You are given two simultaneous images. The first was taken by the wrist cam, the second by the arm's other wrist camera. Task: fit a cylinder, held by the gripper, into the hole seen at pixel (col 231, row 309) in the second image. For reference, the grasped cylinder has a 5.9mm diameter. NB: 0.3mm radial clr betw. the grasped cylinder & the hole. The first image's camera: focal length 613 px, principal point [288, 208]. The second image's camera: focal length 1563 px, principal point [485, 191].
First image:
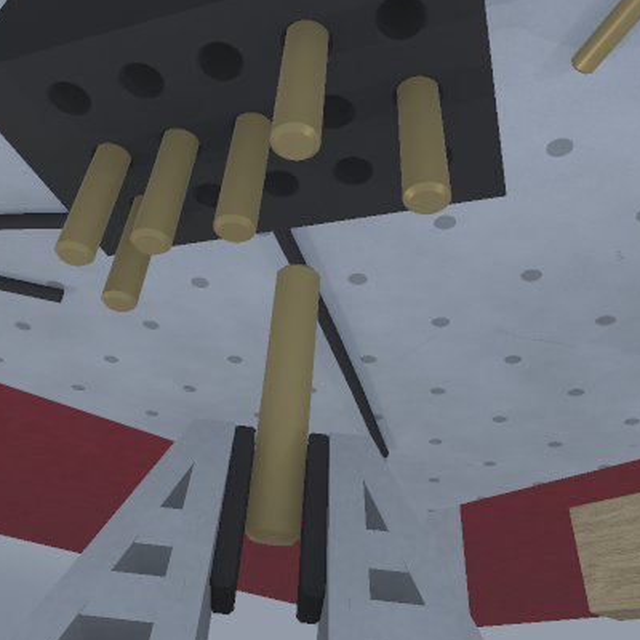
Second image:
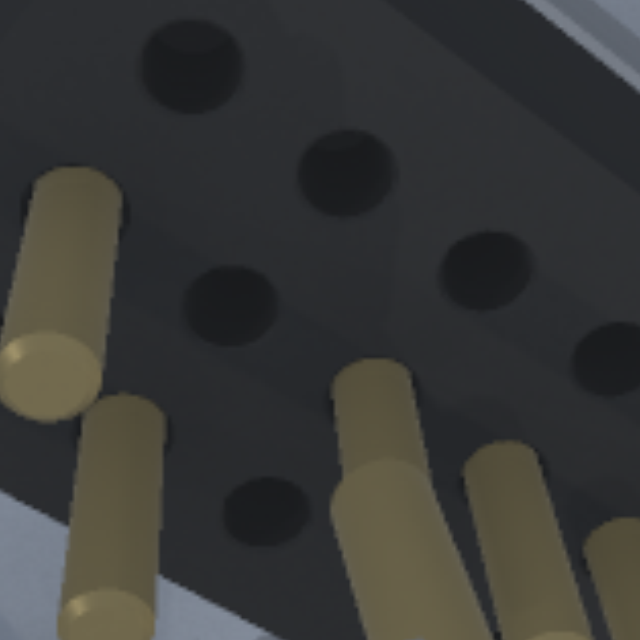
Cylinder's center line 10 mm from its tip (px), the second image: [417, 605]
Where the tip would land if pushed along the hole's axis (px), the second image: [347, 286]
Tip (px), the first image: [299, 271]
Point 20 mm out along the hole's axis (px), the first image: [326, 212]
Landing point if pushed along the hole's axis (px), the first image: [310, 149]
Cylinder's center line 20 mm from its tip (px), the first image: [283, 421]
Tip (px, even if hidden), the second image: [379, 496]
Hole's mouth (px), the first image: [332, 113]
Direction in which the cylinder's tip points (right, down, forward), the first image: [0.10, -0.81, 0.57]
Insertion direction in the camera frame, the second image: [-0.15, -0.44, 0.88]
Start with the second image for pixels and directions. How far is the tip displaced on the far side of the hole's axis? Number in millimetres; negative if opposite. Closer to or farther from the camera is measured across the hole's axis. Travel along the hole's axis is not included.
-1
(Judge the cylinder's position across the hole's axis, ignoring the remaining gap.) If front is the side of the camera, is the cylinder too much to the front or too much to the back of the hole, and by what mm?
Too much to the front, 1 mm.
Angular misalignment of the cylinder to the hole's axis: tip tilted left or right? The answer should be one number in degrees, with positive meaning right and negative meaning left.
-6
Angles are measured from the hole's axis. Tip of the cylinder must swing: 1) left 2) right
2
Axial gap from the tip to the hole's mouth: 24 mm
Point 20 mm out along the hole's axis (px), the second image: [235, 481]
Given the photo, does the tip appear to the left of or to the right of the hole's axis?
Right
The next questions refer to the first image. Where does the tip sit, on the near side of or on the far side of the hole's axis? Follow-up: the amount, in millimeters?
Far side, 8 mm
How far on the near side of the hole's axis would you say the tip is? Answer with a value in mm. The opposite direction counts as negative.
-8
